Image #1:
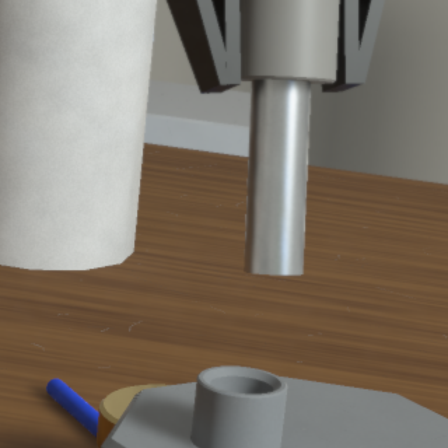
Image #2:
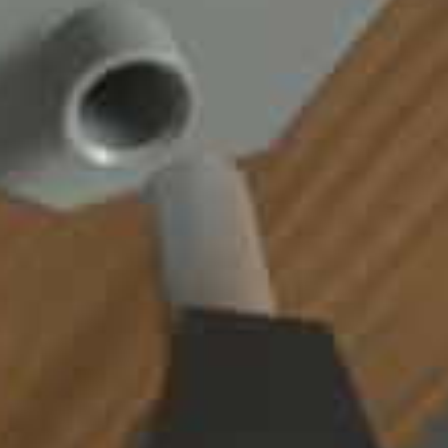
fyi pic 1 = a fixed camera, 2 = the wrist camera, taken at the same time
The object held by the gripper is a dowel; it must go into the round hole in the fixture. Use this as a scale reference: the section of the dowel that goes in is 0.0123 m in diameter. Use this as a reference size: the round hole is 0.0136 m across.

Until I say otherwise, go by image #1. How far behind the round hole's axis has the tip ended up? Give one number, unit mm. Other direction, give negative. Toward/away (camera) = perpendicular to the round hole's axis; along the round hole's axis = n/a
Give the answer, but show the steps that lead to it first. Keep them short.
Image #1: tip at (273, 272), round hole at (242, 380)
Image #2: tip at (195, 197), round hole at (130, 114)
Let g be the gap along the axis, d the offset away from image #1's camera, and s the offset to the right in image #1
s ≈ 3.9 mm
In image #1 it looks 22.7 mm out along the axis: 0.95 g + 0.32 d = 22.7
In image #2 it looks 12.0 mm out along the axis: 0.6 g - 0.61 d - 0.53 s = 12.0
Solving: g = 23.8 mm, d = 0.3 mm
Final answer: 0.3
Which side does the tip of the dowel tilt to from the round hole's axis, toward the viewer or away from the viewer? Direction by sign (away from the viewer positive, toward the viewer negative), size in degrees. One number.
-11
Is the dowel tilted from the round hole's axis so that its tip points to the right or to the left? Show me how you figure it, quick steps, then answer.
Tip at (273, 272)
50 mm back along its center line: (283, 28)
If it were straight, that would be at (300, 30)
The difference has a component of 17.7 px to the left
At about 4.97 px/mm, that's 17.7 / 4.97 = 3.6 mm
Its tail end leans asin(3.6 / 50) = 4° that way, so its tip points to the right
Final answer: right
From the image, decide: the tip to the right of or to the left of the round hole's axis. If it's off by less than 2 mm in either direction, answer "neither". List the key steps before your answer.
Tip at (273, 272), round hole at (242, 380)
Gap along the axis ≈ 23.9 mm
Pushed straight in, it lands at (260, 381)
Its miss has a component of 18.6 px to the right
Scale that way ≈ 4.77 px/mm
Offset = 18.6 / 4.77 = 3.9 mm
Final answer: right
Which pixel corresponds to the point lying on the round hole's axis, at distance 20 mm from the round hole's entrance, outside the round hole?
(252, 289)
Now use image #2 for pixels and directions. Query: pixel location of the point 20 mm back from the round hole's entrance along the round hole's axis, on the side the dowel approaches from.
(173, 204)
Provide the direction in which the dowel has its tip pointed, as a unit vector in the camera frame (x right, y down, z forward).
[-0.17, -0.70, 0.70]
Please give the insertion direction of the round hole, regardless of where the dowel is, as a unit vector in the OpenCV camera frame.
[-0.36, -0.69, 0.63]
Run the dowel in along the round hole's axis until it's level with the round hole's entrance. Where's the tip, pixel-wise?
(141, 89)
